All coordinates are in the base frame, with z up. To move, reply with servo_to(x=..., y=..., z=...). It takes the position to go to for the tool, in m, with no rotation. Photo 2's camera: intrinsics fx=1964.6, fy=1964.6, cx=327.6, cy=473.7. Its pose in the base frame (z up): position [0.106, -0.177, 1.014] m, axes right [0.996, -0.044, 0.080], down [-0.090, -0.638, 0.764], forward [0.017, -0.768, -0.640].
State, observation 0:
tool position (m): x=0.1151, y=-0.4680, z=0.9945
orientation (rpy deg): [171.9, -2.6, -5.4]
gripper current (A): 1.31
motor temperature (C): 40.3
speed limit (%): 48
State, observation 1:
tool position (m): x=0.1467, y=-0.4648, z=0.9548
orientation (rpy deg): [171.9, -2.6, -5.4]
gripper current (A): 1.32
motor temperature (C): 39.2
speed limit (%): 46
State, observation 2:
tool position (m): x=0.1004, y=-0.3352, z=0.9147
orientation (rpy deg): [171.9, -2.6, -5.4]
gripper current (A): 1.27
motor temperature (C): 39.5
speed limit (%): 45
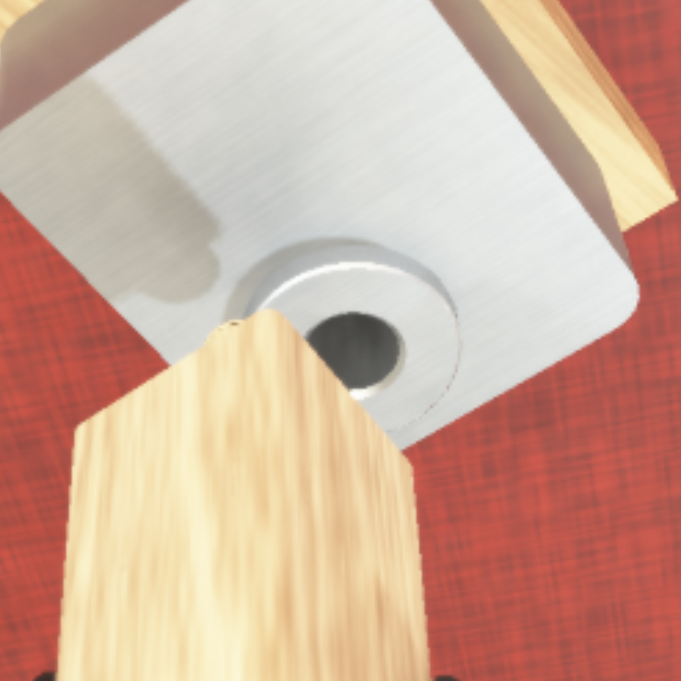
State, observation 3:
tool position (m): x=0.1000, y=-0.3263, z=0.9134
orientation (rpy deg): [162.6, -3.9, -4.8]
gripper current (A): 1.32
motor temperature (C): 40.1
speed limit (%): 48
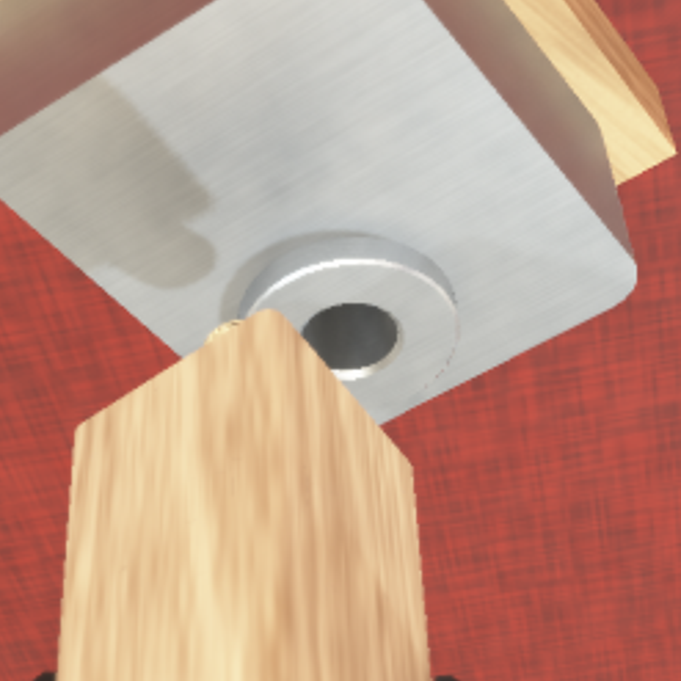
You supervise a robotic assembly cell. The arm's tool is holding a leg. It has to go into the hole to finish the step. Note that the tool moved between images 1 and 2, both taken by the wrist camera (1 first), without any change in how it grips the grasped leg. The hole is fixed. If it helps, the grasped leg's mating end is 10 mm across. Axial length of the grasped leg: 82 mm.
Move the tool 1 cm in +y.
servo_to(x=0.1000, y=-0.3163, z=0.9134)
